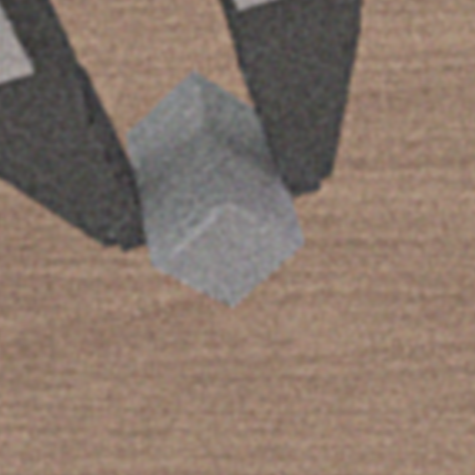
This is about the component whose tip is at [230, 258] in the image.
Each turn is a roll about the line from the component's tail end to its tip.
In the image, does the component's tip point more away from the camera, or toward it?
toward
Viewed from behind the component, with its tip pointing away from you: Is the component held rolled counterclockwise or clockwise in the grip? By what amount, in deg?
31.1° clockwise
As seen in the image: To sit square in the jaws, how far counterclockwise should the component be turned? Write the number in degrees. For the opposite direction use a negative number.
-31.1
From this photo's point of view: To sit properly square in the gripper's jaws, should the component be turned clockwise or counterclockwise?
clockwise
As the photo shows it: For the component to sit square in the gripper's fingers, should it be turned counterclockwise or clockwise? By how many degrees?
31.1° clockwise
